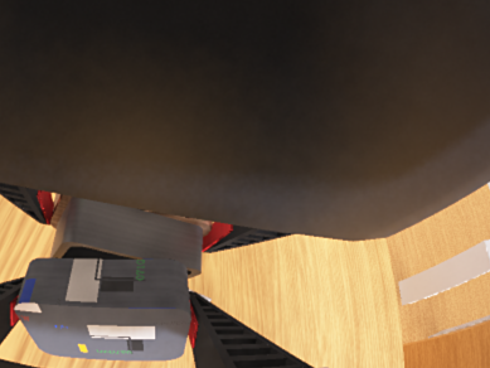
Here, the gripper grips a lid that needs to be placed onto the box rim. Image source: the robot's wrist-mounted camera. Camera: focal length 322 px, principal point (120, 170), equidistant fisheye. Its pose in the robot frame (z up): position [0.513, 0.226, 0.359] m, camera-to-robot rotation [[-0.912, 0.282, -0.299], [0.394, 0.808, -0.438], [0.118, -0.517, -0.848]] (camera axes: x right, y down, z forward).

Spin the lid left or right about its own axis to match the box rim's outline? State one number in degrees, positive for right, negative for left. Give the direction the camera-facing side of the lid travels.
+27

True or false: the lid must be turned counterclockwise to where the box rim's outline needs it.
False

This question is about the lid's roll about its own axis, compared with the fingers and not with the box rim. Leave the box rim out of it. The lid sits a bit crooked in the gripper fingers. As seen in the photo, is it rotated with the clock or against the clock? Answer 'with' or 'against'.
against

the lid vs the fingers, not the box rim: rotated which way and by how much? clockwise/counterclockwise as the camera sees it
counterclockwise, 5°

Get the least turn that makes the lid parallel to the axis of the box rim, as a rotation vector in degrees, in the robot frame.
[-19, 11, 0]

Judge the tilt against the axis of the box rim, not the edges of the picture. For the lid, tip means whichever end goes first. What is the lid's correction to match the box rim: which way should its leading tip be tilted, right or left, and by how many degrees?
Right, 2 degrees

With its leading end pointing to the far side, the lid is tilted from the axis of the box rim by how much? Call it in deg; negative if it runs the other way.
+22

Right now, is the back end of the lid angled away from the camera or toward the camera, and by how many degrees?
Toward the camera, 22 degrees

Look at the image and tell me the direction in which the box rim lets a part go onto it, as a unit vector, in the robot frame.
[-0.51, -0.86, -0.01]

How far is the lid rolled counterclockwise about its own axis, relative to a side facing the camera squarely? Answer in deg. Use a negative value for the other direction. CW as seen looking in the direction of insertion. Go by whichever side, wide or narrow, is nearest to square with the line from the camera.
+9

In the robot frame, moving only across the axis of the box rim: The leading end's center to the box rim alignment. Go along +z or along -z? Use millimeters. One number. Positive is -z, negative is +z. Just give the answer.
-1.0

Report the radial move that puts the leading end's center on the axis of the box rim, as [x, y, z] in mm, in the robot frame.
[-2.8, 1.6, 1.0]

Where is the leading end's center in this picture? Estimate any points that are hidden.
(109, 294)

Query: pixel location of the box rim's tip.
(121, 270)

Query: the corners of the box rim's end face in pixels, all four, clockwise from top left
(64, 239), (207, 271), (159, 289), (46, 264)

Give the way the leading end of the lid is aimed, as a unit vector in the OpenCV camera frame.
[0.07, -0.57, 0.82]

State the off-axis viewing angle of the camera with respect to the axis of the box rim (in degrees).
75°

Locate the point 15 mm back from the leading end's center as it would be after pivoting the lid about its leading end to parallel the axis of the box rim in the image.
(104, 331)

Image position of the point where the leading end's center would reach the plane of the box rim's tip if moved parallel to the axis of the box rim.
(112, 269)
